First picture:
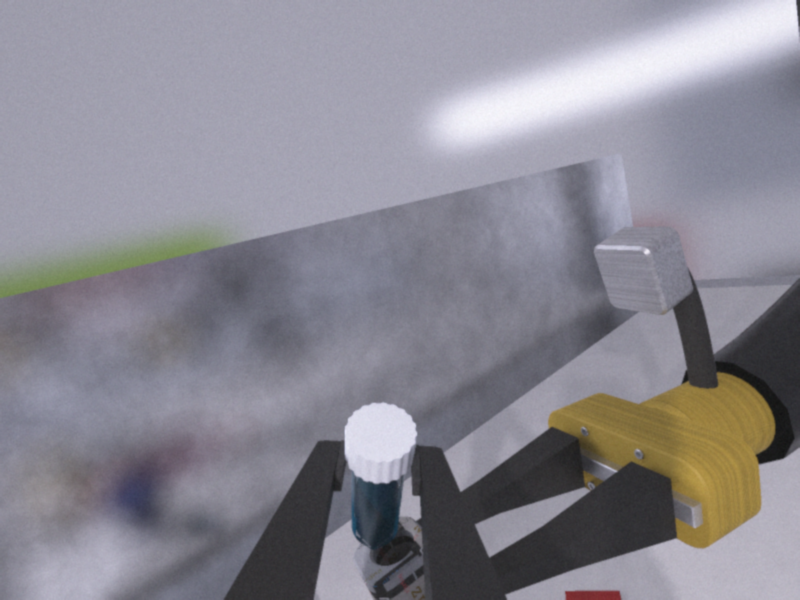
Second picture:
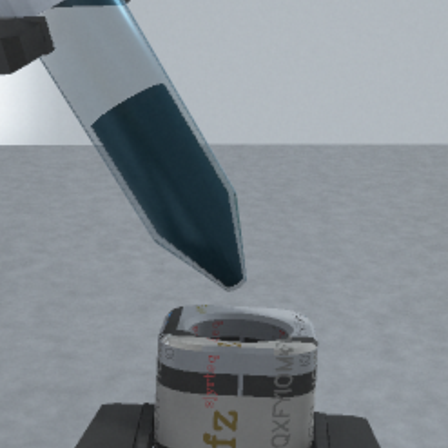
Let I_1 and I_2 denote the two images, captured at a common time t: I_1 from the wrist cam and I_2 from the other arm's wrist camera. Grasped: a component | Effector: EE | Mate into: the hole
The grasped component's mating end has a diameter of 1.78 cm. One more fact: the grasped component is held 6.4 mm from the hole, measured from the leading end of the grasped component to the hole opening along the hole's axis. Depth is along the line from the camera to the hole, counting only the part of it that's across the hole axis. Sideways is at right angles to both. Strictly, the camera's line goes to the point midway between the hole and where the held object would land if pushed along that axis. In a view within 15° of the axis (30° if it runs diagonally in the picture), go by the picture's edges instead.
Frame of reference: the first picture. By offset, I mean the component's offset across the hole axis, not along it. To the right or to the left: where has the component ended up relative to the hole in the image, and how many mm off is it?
To the left, 6.3 mm
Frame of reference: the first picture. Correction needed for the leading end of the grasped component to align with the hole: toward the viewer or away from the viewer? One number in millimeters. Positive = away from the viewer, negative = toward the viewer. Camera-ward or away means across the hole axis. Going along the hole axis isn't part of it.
1.5
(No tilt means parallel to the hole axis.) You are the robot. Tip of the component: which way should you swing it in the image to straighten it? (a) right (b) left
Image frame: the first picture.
a
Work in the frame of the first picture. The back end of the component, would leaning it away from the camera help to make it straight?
Yes
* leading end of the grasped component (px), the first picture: [373, 544]
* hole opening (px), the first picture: [392, 545]
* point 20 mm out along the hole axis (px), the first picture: [373, 506]
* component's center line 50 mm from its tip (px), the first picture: [378, 472]
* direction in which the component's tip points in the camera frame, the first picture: [-0.06, 0.79, 0.61]
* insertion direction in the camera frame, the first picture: [0.38, 0.89, 0.24]
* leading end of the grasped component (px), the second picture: [236, 284]
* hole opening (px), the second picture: [238, 326]
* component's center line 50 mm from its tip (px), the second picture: [98, 56]
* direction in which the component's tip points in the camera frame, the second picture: [0.48, 0.84, 0.26]
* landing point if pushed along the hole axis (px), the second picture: [234, 317]
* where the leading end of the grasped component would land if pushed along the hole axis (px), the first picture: [379, 556]
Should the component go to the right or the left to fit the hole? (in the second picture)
It should go to the right.
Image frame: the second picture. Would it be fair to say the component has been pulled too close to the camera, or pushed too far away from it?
pushed
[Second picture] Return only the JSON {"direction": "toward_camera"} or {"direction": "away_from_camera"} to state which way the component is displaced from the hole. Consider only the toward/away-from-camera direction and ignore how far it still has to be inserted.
{"direction": "away_from_camera"}
